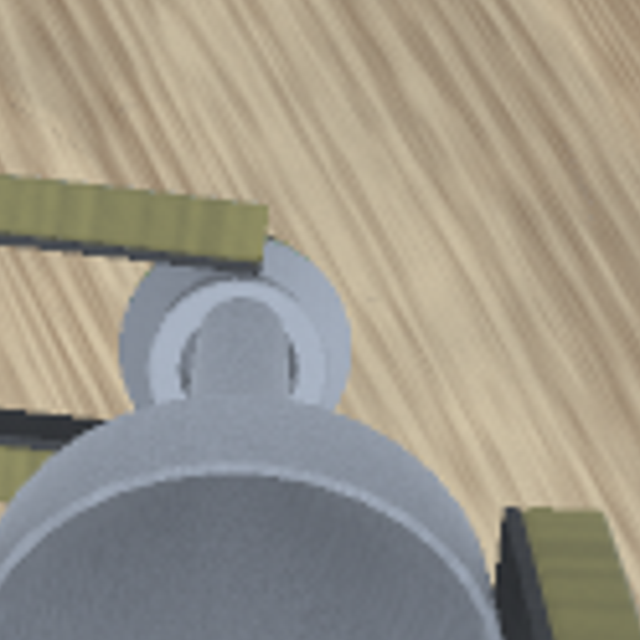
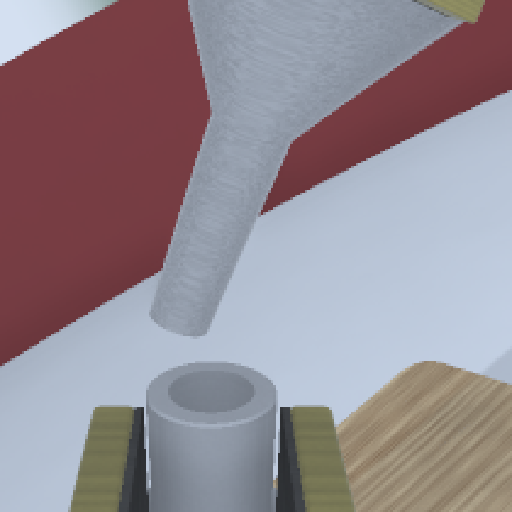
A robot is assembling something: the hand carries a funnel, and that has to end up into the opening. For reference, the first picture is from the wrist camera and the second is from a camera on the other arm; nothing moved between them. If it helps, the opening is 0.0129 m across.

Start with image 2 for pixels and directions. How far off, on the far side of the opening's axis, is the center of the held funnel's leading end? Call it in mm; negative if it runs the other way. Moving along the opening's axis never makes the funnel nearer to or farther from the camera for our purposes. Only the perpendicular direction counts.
-0.4
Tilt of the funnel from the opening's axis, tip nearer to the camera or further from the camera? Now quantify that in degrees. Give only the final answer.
Nearer, 1°
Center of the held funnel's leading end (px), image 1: [241, 336]
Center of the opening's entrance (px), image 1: [238, 369]
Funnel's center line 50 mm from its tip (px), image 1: [235, 604]
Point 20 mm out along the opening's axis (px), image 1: [241, 390]
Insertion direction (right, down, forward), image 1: [-0.04, -0.26, 0.96]
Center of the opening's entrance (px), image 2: [211, 390]
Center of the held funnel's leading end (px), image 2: [178, 321]
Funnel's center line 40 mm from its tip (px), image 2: [280, 53]
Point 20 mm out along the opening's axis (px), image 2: [210, 264]
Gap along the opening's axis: 11.6 mm
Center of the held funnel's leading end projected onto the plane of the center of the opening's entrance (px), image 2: [180, 392]
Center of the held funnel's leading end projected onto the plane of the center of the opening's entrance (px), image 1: [239, 327]
